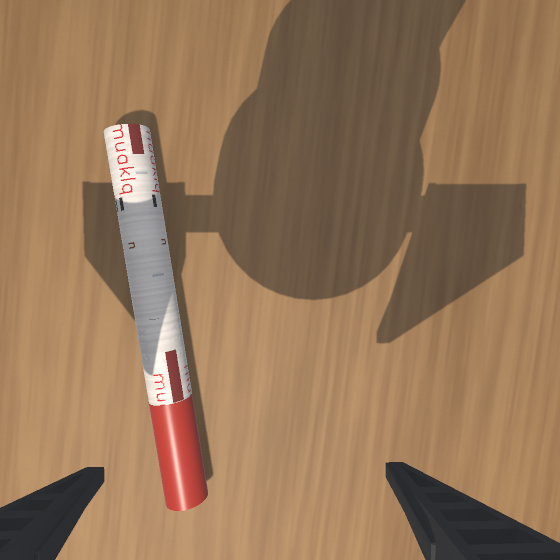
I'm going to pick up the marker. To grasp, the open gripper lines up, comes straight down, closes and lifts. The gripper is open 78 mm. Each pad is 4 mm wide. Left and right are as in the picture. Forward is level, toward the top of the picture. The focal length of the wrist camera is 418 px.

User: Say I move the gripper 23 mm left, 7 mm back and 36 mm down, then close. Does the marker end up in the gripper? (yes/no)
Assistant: no

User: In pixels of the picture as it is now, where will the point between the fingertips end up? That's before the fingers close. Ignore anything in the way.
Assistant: [186, 439]
